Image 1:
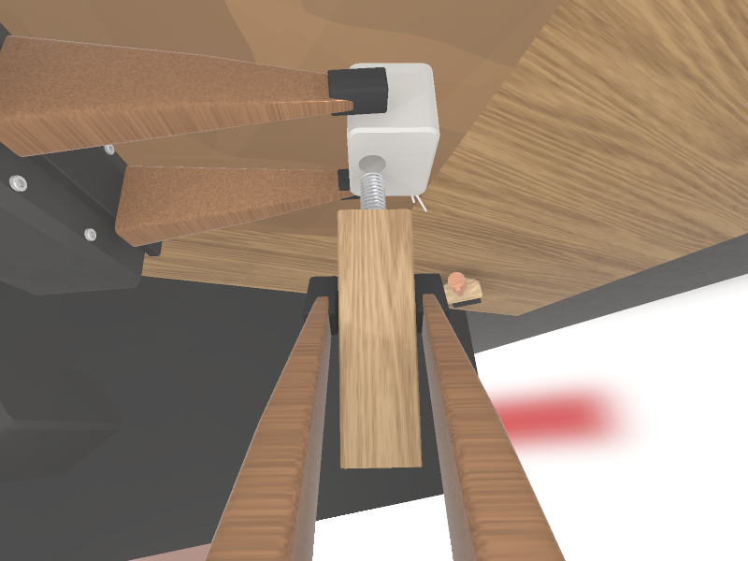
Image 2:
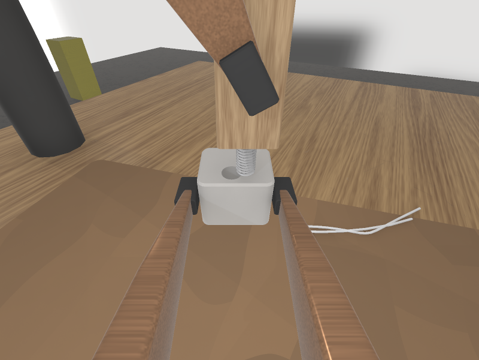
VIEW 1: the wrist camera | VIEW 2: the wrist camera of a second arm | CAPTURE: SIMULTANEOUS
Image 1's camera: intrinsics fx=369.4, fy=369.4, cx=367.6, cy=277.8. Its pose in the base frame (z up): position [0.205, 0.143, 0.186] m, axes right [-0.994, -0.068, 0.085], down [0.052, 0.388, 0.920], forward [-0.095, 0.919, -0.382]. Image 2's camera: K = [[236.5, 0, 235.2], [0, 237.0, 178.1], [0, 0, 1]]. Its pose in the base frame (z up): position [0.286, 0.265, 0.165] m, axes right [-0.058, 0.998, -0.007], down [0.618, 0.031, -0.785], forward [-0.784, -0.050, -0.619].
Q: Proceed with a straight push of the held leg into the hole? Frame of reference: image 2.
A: No. Move the held leg 7.2 mm to the left. Then slide it straight in.
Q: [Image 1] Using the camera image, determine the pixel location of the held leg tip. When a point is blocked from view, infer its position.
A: [372, 179]
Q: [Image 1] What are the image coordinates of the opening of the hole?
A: [372, 164]
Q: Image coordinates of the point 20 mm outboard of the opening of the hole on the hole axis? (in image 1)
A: [373, 208]
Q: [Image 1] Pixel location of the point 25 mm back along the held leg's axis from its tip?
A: [373, 234]
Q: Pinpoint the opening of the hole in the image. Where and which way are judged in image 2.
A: [231, 172]
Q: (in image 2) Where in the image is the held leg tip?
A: [245, 170]
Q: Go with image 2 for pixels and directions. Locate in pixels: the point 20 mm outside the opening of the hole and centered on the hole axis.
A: [231, 139]
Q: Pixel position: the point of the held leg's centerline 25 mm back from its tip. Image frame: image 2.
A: [247, 127]
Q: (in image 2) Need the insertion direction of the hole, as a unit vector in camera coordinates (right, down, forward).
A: [0.00, 0.74, 0.67]
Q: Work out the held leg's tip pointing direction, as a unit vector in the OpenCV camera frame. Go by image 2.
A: [0.00, 0.74, 0.67]
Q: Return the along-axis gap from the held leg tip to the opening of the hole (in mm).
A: 1.4
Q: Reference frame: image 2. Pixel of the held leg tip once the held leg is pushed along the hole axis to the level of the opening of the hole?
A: [245, 172]
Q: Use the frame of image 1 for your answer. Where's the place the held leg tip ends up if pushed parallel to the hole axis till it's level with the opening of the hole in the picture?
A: [372, 176]
